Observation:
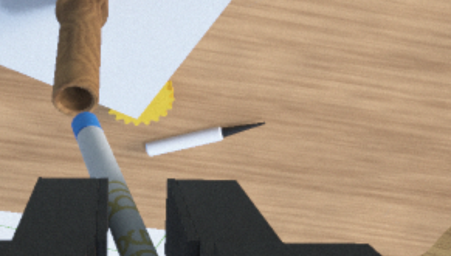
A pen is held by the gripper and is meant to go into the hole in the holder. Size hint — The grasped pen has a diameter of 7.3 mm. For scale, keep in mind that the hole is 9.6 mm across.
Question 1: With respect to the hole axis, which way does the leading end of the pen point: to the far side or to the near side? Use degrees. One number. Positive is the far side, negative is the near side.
16
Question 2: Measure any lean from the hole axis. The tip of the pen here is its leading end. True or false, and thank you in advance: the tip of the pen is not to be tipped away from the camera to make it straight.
True
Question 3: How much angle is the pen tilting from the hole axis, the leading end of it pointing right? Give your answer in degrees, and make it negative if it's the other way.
-13
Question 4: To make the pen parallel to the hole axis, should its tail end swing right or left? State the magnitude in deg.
Left, 13 deg
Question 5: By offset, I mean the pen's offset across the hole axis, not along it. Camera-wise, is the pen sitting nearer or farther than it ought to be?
nearer
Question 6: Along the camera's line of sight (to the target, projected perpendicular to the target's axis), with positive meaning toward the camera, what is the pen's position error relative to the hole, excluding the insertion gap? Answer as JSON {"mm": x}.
{"mm": 3.0}
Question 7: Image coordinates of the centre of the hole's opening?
(75, 100)
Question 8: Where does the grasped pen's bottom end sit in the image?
(84, 122)
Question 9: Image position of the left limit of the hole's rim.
(58, 99)
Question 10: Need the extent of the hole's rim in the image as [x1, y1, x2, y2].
[58, 88, 92, 112]
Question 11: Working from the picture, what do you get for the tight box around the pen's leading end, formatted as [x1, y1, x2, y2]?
[74, 113, 93, 130]
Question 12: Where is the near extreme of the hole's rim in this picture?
(76, 88)
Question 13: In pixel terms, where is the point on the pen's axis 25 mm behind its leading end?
(104, 172)
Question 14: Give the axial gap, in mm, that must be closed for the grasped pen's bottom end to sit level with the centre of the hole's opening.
11.3 mm
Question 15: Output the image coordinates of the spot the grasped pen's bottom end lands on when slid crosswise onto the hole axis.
(73, 129)
